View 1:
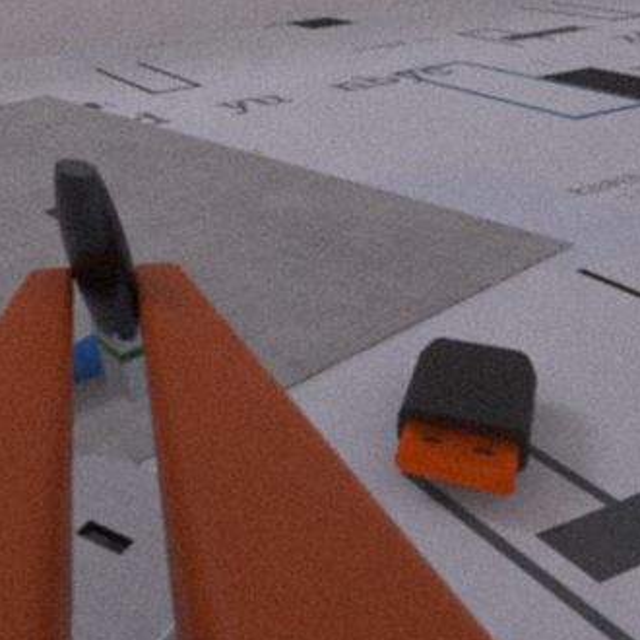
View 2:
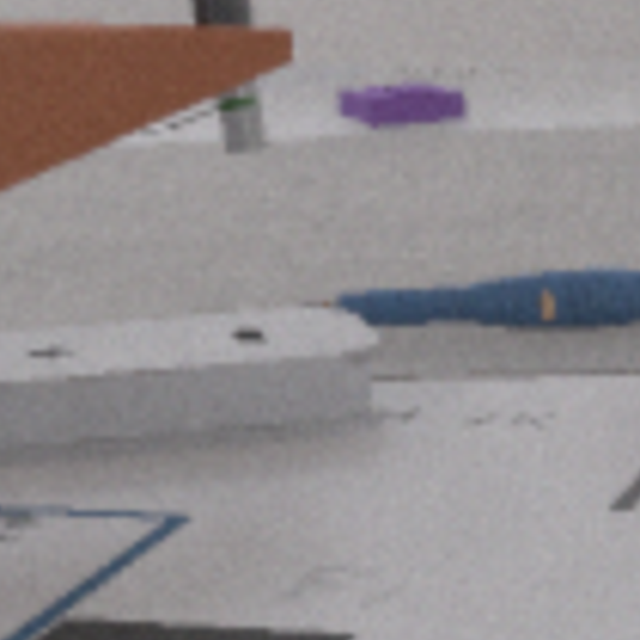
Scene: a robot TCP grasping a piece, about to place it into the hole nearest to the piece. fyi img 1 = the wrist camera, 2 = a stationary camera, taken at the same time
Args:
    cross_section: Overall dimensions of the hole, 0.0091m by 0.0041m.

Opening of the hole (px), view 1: (104,536)
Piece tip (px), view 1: (130,387)
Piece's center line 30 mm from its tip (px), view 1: (83,199)
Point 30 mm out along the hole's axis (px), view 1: (95,370)
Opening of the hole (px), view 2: (248,335)
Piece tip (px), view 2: (247,151)
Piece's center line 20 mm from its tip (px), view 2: (224,19)
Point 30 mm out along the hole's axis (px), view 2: (237,139)
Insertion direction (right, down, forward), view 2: [0.06, 0.99, 0.11]
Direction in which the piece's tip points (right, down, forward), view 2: [0.17, 0.98, -0.04]
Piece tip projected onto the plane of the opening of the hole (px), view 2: (258,343)
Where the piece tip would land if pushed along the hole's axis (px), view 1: (138,551)
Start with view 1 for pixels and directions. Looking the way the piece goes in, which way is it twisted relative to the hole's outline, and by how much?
Clockwise, 28°
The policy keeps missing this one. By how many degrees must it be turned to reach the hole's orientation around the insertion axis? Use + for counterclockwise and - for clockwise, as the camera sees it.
28°
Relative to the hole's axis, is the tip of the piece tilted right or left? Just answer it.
Right
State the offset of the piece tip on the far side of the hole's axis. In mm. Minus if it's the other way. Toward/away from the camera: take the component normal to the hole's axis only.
-3.6
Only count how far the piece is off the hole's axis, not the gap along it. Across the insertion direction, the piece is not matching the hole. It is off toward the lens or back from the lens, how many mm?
Toward the lens, 3.6 mm.
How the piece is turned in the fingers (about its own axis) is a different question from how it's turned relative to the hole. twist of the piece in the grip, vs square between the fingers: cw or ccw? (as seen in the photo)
ccw
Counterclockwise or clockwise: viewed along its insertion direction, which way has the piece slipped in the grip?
It has slipped counterclockwise in the grip.
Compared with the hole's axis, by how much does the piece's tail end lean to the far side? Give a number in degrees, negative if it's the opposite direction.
1
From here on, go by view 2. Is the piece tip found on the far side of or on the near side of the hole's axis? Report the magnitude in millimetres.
Near side, 6.2 mm
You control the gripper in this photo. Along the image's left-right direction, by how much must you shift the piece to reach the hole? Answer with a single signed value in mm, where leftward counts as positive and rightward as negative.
+1.3 mm
